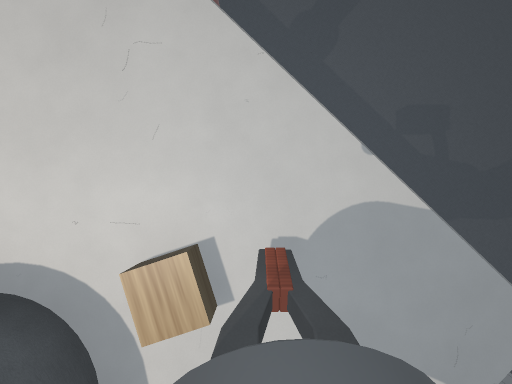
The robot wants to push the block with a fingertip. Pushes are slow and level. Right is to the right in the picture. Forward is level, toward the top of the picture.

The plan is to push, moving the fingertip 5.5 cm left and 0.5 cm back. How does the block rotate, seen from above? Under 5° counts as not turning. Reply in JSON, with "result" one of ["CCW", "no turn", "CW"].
{"result": "CCW"}

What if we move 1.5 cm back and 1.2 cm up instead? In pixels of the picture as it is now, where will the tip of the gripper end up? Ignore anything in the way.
[276, 291]

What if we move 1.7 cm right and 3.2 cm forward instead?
[303, 202]

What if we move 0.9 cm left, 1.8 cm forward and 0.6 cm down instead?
[259, 224]

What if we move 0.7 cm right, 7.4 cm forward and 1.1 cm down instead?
[283, 137]
